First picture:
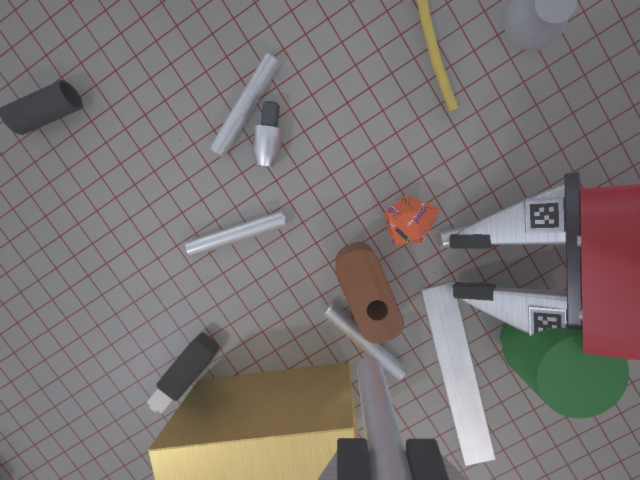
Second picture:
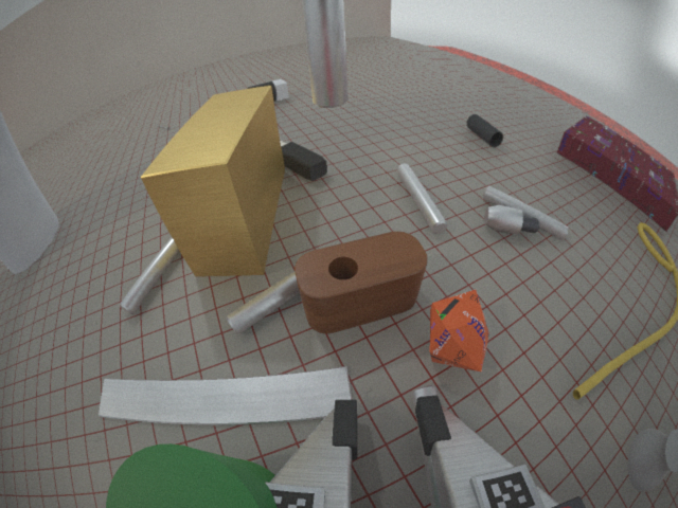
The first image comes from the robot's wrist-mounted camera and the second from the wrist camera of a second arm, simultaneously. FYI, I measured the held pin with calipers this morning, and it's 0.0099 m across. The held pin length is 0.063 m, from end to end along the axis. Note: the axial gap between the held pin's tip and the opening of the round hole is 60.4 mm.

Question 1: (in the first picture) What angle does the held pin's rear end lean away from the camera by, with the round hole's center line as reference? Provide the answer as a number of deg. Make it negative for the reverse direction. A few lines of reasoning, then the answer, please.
If it were straight, the held pin would be seen about 27° from end-on
It's seen about 28° from end-on
Its rear end leans 28 - 27 = 1° further from the camera, so its tip points nearer to the camera
Answer: 1

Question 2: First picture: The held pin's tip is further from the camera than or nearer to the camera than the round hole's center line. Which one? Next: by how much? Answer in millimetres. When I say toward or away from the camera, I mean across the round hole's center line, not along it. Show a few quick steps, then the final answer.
The first picture: tip at x=369, y=367, round hole at x=377, y=310
The second picture: tip at x=330, y=103, round hole at x=343, y=268
Let g be the gap along the axis, d the offset away from the first picture's camera, and s the offset to the right in the first picture
s ≈ -9.9 mm
In the first picture it looks 19.4 mm out along the axis: 0.33 g + 0.94 d + 0.07 s = 19.4
In the second picture it looks 45.6 mm out along the axis: 0.63 g - 0.09 d - 0.77 s = 45.6
Solving: g = 60.3 mm, d = 0.2 mm
Answer: 0.2 mm further
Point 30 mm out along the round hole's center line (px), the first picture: x=384, y=331
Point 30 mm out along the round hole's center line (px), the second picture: x=340, y=207
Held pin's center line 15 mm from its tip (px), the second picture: x=326, y=52
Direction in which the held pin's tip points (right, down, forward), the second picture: [0.05, 0.66, 0.75]
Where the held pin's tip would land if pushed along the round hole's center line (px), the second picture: x=339, y=249
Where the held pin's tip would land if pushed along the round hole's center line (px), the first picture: x=359, y=314

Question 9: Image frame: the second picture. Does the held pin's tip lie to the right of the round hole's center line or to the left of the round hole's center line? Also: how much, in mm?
1.1 mm left

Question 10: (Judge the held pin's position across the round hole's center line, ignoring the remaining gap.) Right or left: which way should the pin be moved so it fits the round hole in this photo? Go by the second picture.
right

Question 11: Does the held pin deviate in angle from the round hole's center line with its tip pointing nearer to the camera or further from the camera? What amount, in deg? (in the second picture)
0 degrees
